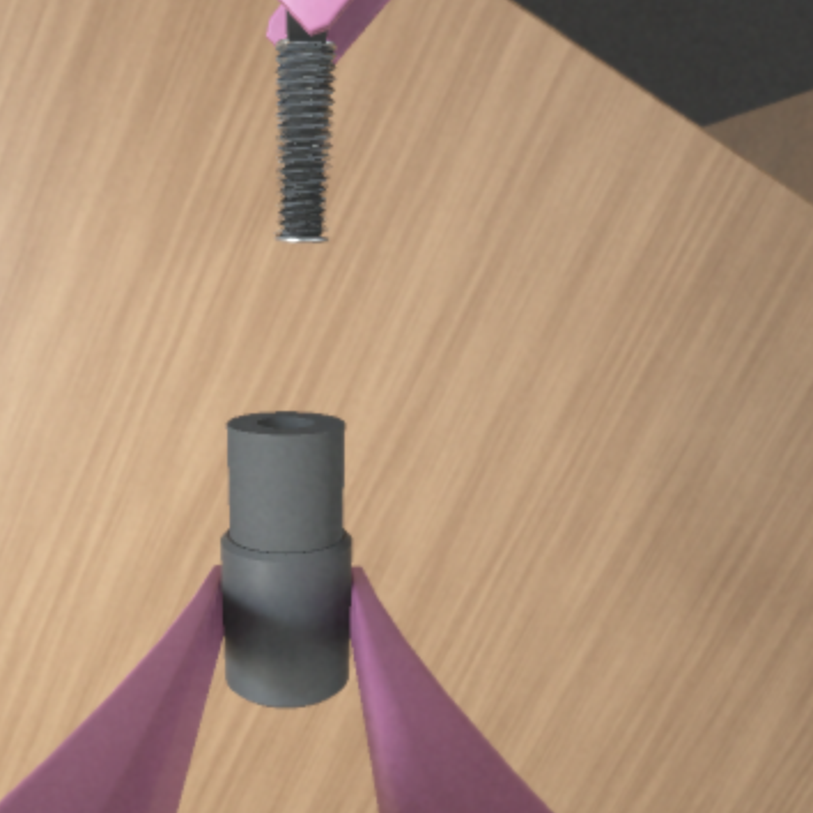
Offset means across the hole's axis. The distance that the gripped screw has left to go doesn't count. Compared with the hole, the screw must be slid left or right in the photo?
Left
